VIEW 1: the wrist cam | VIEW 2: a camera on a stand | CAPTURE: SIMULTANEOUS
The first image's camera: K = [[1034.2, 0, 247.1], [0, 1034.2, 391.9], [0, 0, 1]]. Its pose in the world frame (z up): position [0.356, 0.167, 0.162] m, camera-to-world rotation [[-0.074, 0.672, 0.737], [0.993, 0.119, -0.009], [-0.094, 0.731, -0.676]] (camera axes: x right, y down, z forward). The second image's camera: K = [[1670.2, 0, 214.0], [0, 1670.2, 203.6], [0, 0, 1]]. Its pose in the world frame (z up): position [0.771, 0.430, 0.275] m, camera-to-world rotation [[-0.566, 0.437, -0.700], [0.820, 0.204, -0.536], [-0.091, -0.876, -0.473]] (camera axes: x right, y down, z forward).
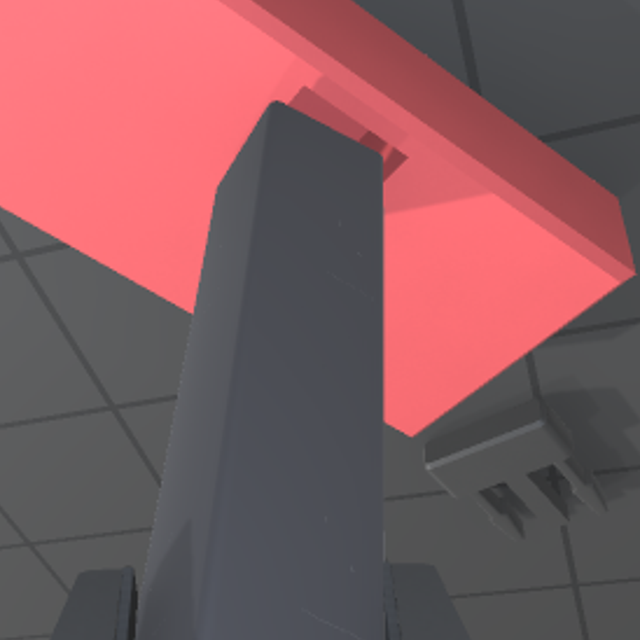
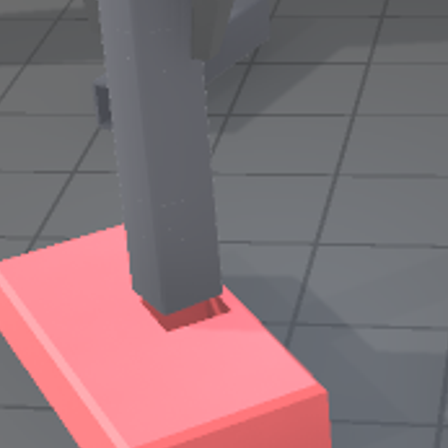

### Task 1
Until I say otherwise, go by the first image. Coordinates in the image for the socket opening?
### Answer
(316, 166)

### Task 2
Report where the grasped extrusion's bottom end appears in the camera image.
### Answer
(298, 175)

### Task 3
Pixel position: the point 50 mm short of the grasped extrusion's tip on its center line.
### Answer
(275, 409)

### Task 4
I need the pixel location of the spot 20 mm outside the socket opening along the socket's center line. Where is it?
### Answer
(310, 245)

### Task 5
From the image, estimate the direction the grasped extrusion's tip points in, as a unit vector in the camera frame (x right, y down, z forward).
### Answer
[0.09, -0.72, 0.69]

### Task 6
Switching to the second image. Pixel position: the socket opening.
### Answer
(185, 305)

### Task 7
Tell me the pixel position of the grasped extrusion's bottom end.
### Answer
(177, 290)

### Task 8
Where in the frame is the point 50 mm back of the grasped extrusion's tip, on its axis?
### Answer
(160, 133)

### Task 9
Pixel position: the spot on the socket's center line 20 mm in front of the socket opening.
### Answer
(178, 245)

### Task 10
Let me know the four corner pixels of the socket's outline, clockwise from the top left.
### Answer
(138, 300), (202, 279), (232, 311), (166, 332)

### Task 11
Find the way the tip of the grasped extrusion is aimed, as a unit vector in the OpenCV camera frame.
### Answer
[0.08, 0.88, 0.46]

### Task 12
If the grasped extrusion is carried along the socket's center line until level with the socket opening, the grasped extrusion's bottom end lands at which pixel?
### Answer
(178, 302)

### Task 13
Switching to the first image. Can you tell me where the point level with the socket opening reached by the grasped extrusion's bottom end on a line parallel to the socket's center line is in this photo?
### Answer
(299, 161)

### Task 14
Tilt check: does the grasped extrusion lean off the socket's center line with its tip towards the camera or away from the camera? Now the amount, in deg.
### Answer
Away, 1°

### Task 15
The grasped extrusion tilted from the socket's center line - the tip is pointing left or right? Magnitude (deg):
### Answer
0°

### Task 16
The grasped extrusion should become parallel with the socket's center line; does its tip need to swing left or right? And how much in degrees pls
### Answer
0°

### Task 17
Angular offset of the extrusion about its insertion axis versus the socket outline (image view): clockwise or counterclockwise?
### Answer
counterclockwise

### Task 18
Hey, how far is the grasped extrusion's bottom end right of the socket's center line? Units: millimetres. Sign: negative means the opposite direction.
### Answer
-3

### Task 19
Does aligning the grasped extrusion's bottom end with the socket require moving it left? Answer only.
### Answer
No

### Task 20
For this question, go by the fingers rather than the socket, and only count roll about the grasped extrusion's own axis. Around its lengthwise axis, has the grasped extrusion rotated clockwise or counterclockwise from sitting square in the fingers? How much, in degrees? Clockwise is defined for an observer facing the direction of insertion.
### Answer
Clockwise, 29°

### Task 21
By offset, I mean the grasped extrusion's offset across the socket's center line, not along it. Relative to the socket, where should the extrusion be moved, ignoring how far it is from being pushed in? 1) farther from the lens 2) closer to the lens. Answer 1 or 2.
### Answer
1

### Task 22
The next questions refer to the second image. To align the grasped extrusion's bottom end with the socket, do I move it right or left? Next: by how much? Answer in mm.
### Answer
Right, 2 mm

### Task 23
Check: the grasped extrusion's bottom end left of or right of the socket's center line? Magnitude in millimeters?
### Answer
Left, 2 mm

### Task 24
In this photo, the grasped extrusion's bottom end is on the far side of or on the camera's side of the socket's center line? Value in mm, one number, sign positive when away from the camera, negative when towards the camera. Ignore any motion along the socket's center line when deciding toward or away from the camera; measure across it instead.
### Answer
2

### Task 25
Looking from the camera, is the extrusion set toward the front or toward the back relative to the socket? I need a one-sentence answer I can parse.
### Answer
It is set toward the back.
